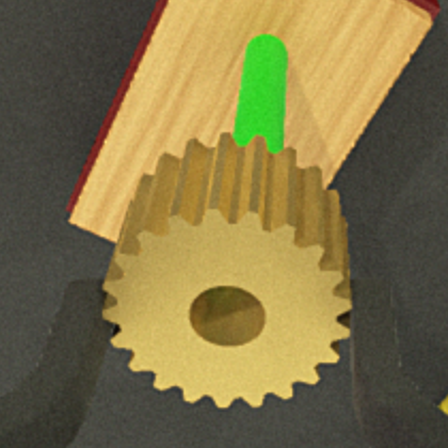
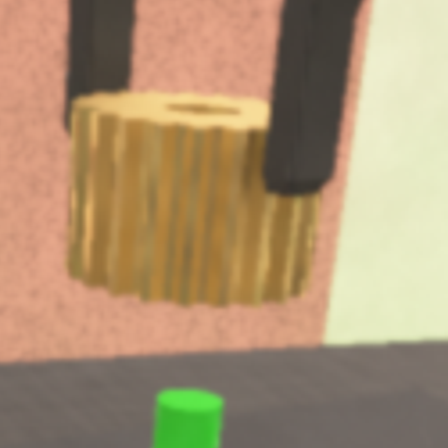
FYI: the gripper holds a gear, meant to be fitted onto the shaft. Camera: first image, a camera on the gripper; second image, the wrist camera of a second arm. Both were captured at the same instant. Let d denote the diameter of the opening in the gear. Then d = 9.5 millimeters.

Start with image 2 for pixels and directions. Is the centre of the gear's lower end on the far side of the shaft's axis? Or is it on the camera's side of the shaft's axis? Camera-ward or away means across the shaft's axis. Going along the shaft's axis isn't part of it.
far side

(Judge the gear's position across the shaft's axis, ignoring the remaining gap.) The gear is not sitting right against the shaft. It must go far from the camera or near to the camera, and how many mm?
Near to the camera, by 1 mm.

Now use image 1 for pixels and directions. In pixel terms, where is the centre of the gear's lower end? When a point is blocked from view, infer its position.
(237, 232)

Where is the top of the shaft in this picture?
(254, 174)

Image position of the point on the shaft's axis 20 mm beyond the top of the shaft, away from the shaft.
(248, 246)

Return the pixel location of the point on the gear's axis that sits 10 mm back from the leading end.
(232, 273)

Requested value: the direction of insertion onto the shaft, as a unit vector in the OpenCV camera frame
[0.00, -0.62, 0.79]

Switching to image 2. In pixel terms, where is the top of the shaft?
(190, 400)

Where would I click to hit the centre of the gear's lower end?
(186, 277)

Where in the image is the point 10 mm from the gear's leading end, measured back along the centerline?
(194, 193)

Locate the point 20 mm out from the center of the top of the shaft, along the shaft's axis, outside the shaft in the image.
(205, 240)

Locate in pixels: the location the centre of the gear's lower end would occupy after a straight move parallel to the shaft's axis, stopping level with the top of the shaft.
(175, 397)

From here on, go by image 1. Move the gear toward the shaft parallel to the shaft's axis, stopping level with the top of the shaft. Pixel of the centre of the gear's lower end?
(243, 179)

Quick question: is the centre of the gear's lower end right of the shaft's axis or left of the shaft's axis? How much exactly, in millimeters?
2 mm left

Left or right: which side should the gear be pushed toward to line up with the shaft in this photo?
right
